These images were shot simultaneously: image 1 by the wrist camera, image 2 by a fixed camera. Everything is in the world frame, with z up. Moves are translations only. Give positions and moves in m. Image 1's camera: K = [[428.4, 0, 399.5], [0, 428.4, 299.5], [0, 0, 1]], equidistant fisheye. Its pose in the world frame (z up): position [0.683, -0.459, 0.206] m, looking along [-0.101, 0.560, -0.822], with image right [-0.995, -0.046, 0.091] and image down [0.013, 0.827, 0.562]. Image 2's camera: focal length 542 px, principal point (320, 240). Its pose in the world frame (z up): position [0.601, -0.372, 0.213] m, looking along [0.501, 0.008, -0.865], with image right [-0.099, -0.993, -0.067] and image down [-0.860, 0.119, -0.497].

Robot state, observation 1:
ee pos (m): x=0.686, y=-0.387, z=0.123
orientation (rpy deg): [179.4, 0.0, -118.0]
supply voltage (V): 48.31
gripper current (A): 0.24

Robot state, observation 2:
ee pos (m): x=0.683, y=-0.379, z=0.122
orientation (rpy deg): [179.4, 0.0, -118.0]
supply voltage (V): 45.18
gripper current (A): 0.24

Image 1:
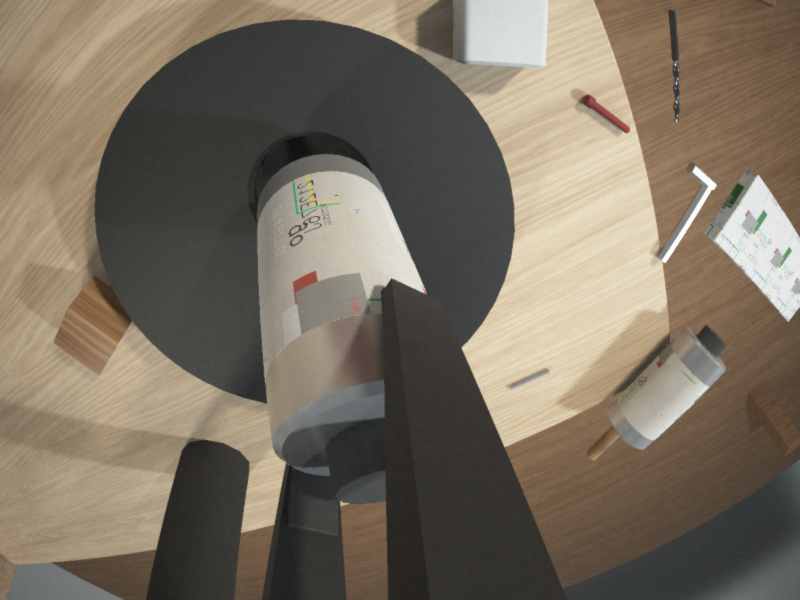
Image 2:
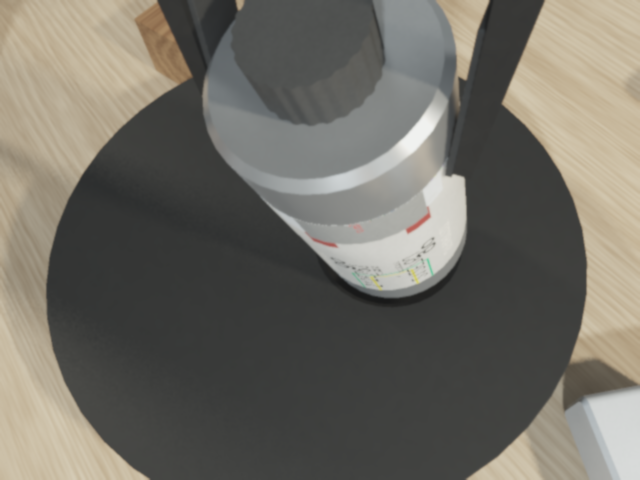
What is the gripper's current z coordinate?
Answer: 0.122
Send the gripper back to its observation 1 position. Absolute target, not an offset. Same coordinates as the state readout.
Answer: x=0.686, y=-0.387, z=0.123
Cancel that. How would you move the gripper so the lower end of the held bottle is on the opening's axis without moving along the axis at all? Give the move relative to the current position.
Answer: x=0.005, y=0.001, z=0.000
